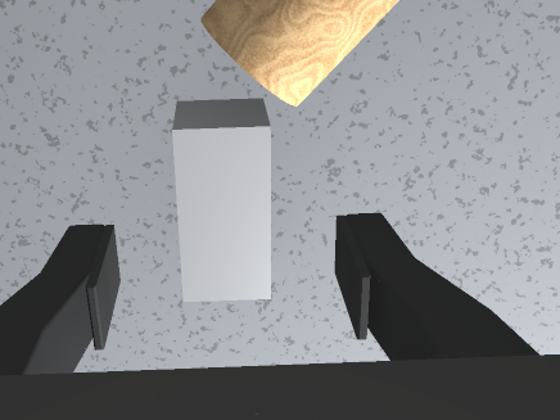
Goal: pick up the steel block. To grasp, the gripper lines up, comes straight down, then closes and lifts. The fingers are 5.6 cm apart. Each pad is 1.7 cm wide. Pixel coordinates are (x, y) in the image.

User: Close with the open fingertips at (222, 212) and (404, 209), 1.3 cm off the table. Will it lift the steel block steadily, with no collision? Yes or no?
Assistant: No
